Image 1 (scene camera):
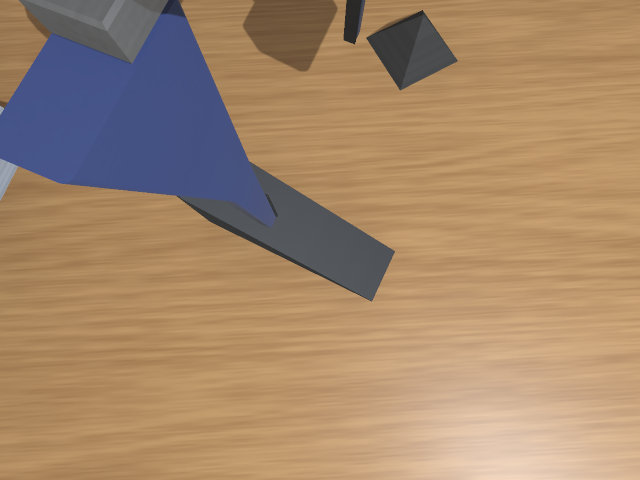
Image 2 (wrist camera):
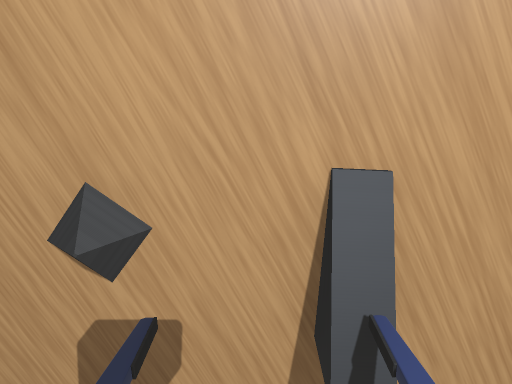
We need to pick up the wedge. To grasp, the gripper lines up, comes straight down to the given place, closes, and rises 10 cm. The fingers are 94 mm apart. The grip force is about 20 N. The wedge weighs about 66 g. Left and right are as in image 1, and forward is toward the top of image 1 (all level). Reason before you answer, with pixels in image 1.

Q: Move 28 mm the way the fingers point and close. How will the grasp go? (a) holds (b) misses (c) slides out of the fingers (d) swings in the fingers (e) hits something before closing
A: Open fingertips: [279, 226] and [345, 78]
Their height above the table: 7 mm
Way in: a finger hits the wedge at [266, 212].
Answer: e
